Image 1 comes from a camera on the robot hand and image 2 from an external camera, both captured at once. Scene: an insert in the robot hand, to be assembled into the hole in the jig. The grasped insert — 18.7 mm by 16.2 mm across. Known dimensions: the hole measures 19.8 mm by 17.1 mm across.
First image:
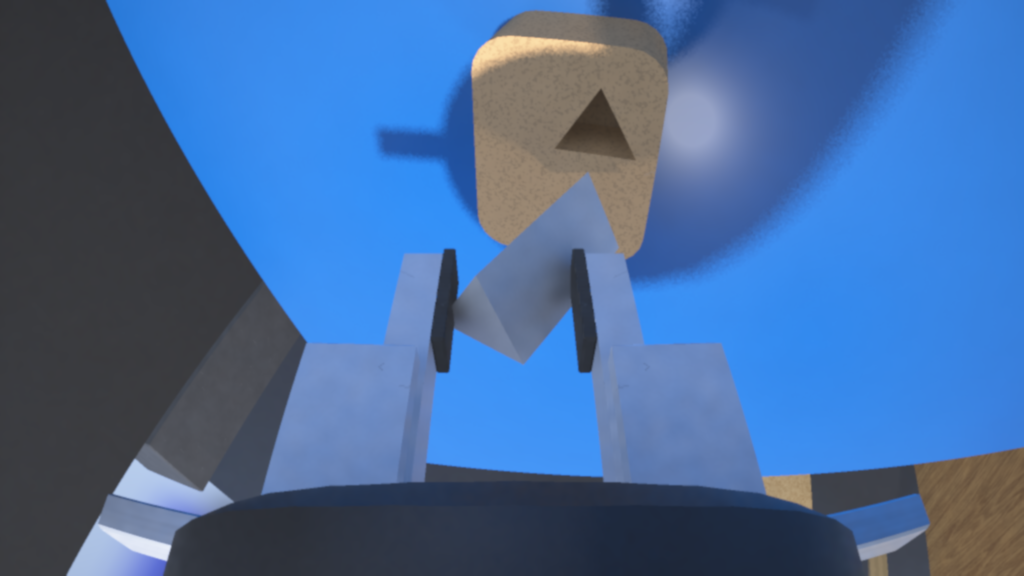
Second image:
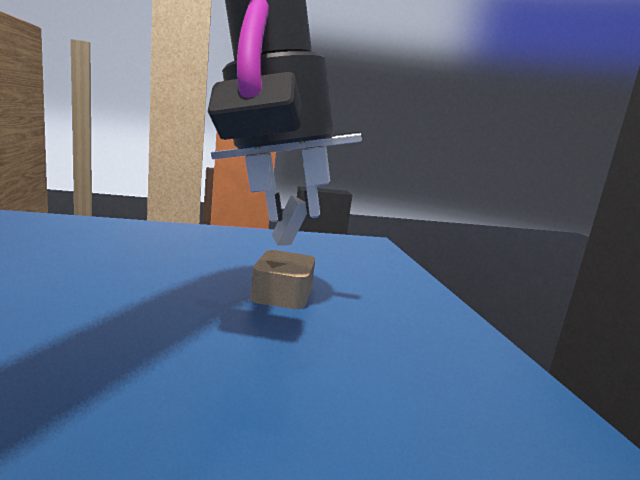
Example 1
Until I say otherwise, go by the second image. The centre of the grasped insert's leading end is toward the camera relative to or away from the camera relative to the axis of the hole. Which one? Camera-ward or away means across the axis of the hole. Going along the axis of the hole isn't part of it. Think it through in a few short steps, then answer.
The second image: tip at (280, 241), hole at (275, 264)
The first image: tip at (583, 213), hole at (597, 133)
Let g be the gap along the axis, d the offset away from the second image's camera, and s the offset to the right in the second image
s ≈ 2.1 mm
In the second image it looks 18.8 mm out along the axis: 0.95 g + 0.33 d = 18.8
In the first image it looks 17.9 mm out along the axis: 0.44 g + 0.85 d + 0.28 s = 17.9
Solving: g = 15.5 mm, d = 12.3 mm
=> away
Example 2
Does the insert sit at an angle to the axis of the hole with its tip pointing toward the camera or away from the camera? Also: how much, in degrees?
away, 4°
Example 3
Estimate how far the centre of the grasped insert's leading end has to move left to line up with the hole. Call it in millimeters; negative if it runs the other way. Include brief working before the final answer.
Tip at (280, 241), hole at (275, 264)
Gap along the axis ≈ 15.7 mm
Pushed straight in, it lands at (278, 259)
Its miss has a component of 2.5 px right
Scale that way ≈ 1.21 px/mm
Offset = 2.5 / 1.21 = 2.1 mm
=> 2.1
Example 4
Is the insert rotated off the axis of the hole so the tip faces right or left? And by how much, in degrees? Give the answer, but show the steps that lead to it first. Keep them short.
Tip at (280, 241)
30 mm back along its center line: (295, 210)
If it were straight, that would be at (283, 206)
The difference has a component of 12.0 px right
At about 1.23 px/mm, that's 12.0 / 1.23 = 9.8 mm
Its tail end leans asin(9.8 / 30) = 19° that way, so its tip points left
=> left, 19°
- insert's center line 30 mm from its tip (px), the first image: (507, 292)
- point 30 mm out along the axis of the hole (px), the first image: (578, 202)
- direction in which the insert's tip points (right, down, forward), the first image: [0.55, -0.55, 0.62]
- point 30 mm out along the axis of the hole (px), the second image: (278, 228)
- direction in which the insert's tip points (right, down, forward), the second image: [-0.45, 0.85, 0.28]
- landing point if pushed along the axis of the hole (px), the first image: (592, 178)
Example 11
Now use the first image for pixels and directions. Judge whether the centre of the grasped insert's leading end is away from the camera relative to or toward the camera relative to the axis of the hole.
away
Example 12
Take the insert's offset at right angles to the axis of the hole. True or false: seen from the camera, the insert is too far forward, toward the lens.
False
